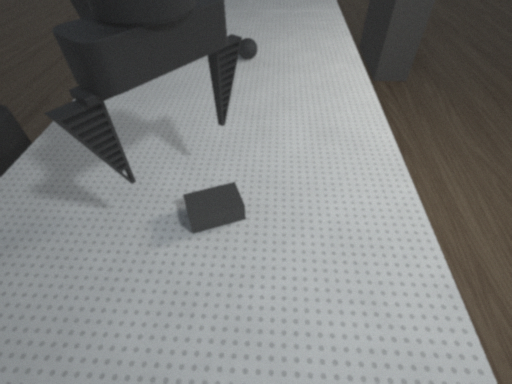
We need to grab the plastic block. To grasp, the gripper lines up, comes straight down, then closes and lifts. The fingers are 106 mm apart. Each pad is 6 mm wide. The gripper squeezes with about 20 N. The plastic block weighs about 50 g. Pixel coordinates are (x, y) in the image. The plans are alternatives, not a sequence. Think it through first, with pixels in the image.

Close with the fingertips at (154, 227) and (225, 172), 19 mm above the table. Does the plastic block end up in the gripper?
Way in: clear.
The fingers overlap it by 4 mm from their tips.
They meet a corner or a slope.
That's too steep for friction to hold.
Answer: No.

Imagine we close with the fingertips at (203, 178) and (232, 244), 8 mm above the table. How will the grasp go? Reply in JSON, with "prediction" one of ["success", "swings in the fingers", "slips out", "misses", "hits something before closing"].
Way in: clear.
The fingers overlap it by 15 mm from their tips.
Width at the pads: 39 mm
Once gripped, the pads press on it head-on.
Weight: about 50 g
Center of mass: (214, 207), 2 mm horizontally from the middle of where it's gripped
The pads can hold that.
Answer: {"prediction": "success"}

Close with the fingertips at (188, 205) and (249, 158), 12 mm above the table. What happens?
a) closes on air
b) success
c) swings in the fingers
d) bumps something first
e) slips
Way in: a finger hits the plastic block at (184, 197).
Answer: d
